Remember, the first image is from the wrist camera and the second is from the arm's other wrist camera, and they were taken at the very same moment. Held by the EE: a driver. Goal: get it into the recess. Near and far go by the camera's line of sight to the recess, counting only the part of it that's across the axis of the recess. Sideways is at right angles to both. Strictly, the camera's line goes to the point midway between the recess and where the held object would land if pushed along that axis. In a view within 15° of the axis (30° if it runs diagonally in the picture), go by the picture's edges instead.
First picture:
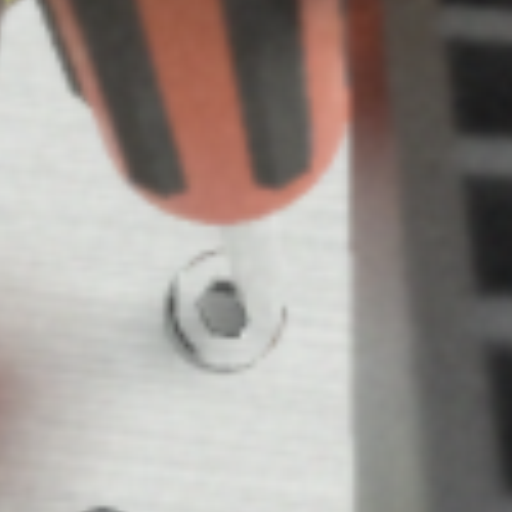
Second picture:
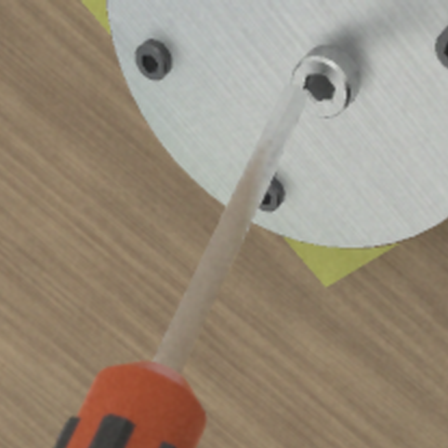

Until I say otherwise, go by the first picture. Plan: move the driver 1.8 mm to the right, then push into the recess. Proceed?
Not yet. That move goes the wrong way. Tilt the driver's back end 14° to the right and 3° toward the bottom of the picture, pivoting on its tip. Move the driver 1.8 mm to the left. Then push it straight in.
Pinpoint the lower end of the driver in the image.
(263, 298)
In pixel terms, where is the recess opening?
(229, 306)
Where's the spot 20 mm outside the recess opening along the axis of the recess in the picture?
(287, 255)
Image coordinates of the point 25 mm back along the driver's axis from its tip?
(245, 211)
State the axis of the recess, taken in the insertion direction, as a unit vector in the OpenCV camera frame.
[-0.19, 0.32, 0.93]
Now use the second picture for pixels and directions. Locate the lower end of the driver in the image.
(295, 93)
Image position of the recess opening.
(319, 89)
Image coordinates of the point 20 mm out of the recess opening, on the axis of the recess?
(239, 174)
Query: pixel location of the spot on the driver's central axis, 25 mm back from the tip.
(226, 240)
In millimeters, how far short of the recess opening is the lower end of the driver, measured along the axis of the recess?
3.5 mm
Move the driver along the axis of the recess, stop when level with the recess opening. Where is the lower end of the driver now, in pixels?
(309, 79)
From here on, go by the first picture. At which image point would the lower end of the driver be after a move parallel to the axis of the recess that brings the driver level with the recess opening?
(253, 306)
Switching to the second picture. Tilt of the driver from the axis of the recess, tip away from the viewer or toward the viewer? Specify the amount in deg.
3° toward
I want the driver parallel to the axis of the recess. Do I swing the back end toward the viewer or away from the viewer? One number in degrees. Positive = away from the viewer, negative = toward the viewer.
-3
